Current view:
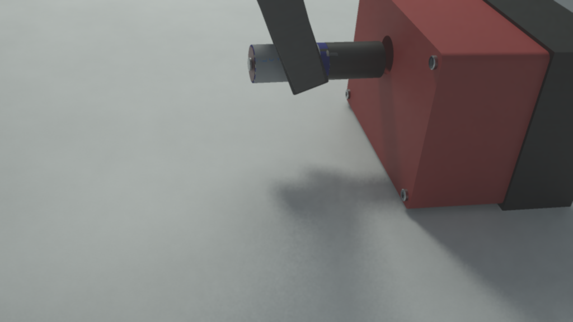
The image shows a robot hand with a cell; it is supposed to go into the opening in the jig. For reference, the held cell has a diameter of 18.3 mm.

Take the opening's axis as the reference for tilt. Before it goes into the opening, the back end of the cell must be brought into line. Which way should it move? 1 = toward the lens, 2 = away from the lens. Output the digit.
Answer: 2

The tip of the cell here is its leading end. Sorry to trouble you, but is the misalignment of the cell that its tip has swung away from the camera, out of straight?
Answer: Yes

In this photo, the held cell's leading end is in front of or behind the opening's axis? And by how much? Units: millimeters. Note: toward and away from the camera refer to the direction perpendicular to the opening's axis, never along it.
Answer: 5.6 mm behind

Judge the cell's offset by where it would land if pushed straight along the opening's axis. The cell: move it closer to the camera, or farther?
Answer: Closer
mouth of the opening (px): (386, 55)
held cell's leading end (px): (379, 59)
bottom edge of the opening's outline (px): (386, 74)
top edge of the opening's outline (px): (386, 35)
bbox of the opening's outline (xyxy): [380, 35, 393, 74]
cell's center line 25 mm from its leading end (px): (331, 61)
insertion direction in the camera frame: [0.98, -0.04, 0.19]
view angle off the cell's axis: 68 degrees
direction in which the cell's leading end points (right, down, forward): [0.97, -0.07, 0.23]
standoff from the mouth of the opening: 1.7 mm
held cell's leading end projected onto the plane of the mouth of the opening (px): (382, 59)
